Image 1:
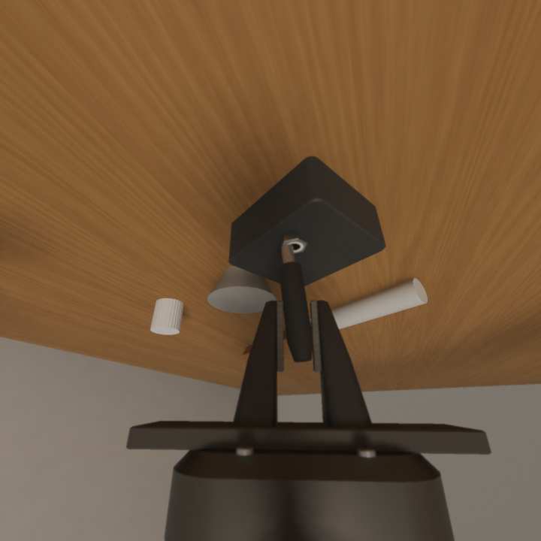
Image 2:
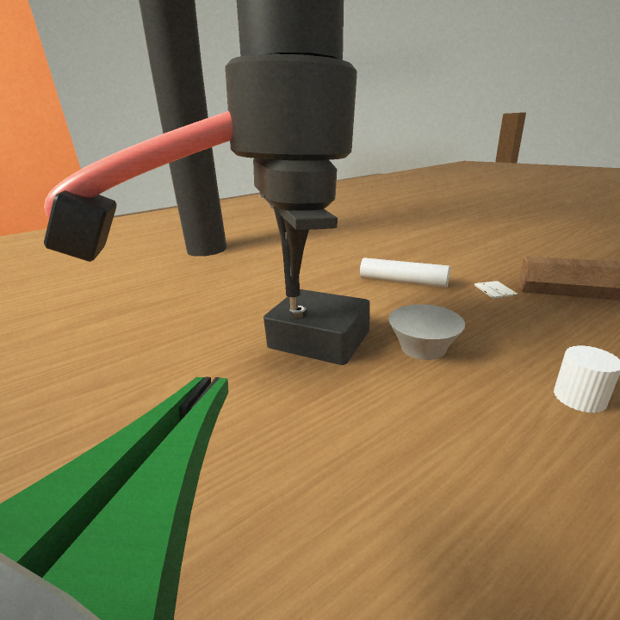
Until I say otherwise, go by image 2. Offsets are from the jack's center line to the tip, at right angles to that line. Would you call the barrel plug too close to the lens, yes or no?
Yes
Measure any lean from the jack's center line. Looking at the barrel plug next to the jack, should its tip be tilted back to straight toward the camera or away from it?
Its tip should be tilted back away from the camera.
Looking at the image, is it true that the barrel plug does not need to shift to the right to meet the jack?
No
